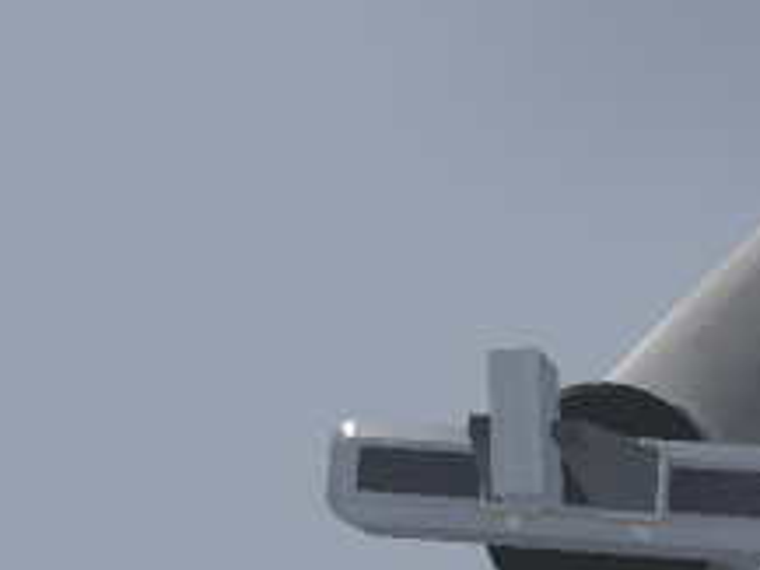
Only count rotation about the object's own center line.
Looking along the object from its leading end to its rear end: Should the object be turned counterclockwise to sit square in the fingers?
no

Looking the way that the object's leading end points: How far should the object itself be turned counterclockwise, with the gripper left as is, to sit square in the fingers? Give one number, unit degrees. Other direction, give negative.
+5.5
